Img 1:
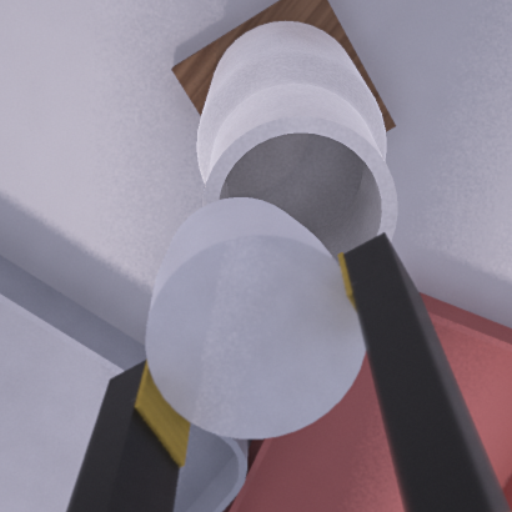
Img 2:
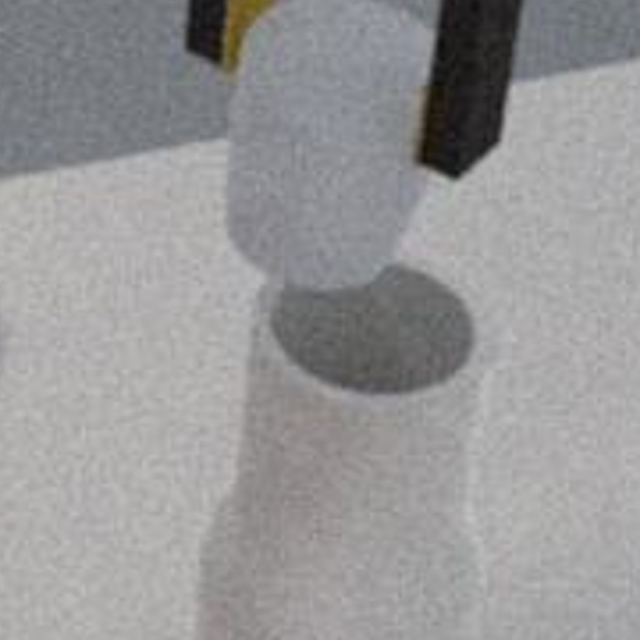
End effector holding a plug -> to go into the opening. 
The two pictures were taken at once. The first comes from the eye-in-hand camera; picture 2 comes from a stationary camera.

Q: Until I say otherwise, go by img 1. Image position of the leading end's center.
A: [238, 267]

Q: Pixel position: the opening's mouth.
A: [299, 213]

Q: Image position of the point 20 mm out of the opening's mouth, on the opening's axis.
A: [304, 251]

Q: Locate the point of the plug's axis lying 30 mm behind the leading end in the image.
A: [256, 336]

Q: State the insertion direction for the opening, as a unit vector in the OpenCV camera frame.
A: [0.00, -0.38, 0.92]

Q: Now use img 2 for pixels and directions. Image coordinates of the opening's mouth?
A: [373, 325]

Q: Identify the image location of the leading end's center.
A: [311, 227]

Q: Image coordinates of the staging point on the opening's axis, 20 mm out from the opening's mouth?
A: [387, 222]

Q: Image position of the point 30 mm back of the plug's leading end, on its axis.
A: [349, 78]

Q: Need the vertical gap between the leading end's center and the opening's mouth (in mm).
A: 12.0 mm

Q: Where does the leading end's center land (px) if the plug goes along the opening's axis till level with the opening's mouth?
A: [303, 288]

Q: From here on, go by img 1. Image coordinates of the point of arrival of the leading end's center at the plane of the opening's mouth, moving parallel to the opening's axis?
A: [240, 244]

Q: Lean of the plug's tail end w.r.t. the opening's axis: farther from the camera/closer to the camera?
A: closer

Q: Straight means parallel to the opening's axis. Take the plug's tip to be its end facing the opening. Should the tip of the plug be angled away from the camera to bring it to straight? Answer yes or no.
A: no

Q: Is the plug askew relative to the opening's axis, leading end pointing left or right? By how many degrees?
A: left, 6.4°

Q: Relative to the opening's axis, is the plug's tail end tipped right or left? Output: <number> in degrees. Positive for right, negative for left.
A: 6.4

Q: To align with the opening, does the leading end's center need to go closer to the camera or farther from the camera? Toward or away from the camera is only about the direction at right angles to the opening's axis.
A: closer

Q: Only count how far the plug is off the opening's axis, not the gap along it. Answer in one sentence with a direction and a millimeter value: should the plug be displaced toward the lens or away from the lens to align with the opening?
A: It should be displaced 5.9 mm toward the lens.
